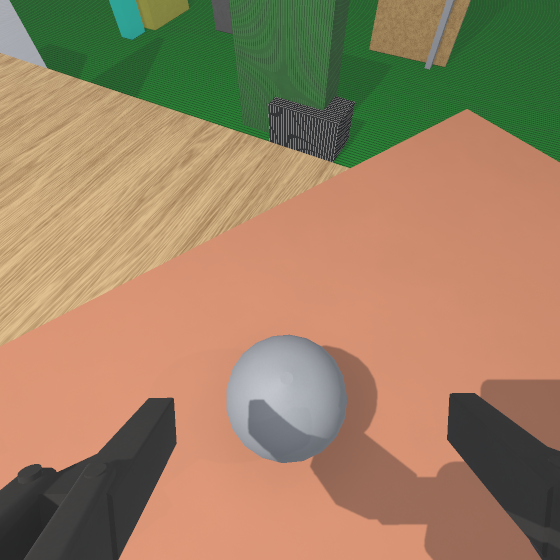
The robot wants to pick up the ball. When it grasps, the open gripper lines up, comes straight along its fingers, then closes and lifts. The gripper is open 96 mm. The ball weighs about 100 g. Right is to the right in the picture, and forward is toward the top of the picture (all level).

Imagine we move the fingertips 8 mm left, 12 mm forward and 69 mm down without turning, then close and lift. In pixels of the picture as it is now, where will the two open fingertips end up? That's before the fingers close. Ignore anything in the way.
(198, 421) and (374, 418)

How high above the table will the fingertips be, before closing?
38 mm

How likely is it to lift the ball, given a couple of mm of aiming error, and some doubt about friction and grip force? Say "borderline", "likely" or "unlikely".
likely

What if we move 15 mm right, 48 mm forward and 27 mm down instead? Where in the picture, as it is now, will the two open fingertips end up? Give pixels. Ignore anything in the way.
(236, 327) and (430, 324)

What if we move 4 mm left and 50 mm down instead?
(195, 440) and (396, 437)

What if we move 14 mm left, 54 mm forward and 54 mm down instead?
(192, 338) and (360, 335)

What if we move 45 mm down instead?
(201, 438) and (407, 435)

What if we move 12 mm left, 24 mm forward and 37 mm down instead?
(179, 381) and (378, 378)

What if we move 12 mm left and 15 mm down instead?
(156, 428) and (401, 424)

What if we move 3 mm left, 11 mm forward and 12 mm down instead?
(180, 397) and (421, 393)
